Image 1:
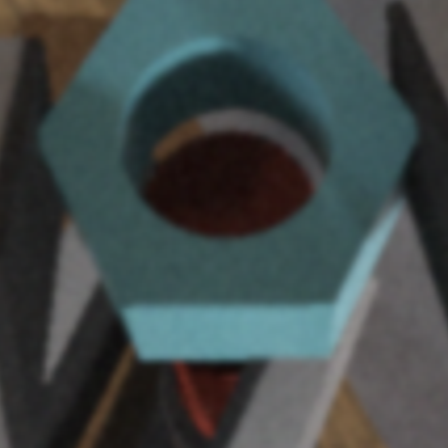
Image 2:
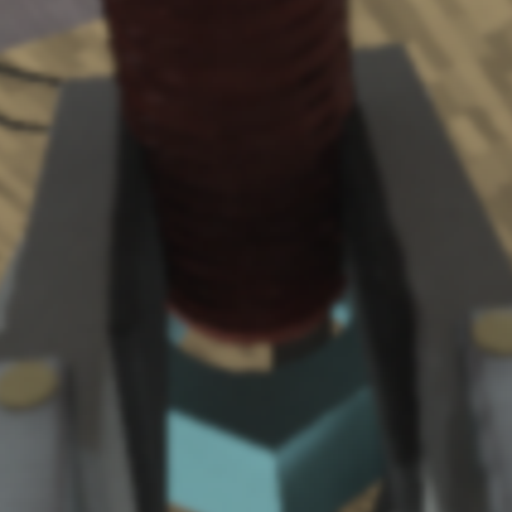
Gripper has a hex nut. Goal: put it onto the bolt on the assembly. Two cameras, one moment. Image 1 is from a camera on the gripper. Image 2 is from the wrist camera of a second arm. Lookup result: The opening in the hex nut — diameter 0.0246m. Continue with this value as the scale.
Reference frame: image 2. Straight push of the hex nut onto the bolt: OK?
Yes. It's lined up and straight, so slide it straight on.
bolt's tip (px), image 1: (230, 209)
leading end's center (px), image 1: (232, 199)
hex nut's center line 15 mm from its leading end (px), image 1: (227, 151)
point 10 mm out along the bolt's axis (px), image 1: (228, 178)
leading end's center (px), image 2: (254, 275)
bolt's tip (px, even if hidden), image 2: (254, 260)
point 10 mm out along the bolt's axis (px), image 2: (259, 311)
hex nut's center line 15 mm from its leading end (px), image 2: (263, 350)
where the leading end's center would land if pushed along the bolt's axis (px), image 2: (252, 259)
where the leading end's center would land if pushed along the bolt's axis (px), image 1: (232, 209)
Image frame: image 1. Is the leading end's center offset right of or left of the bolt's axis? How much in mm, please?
0.3 mm right
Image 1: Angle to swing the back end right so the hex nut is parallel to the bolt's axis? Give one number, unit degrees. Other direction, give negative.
1
